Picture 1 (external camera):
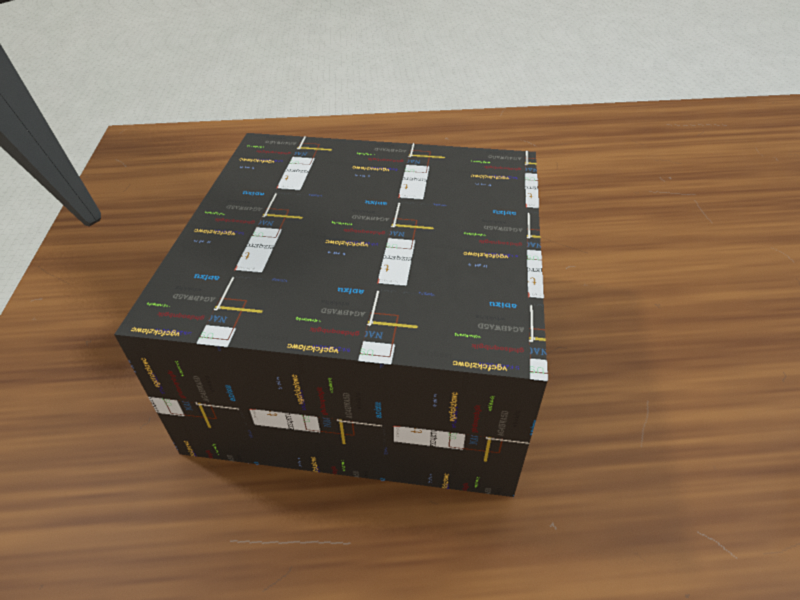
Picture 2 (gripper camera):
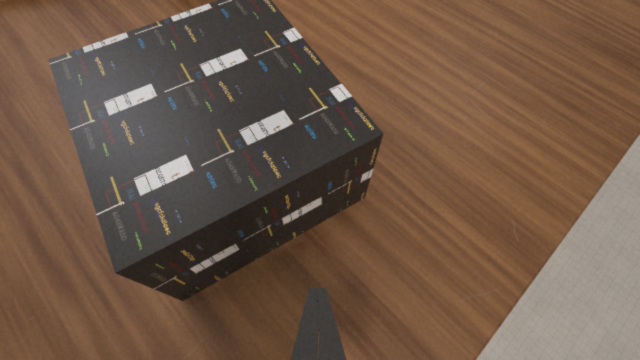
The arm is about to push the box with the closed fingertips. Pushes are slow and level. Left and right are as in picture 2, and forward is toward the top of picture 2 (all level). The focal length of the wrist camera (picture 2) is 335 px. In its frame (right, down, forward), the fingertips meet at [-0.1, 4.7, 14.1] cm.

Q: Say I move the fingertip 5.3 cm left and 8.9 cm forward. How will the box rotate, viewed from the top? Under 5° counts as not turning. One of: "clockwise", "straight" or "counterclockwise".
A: straight

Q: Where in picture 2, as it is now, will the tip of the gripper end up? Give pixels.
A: [220, 122]

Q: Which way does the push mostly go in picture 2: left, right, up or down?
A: up

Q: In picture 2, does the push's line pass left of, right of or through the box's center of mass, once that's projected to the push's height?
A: Through it
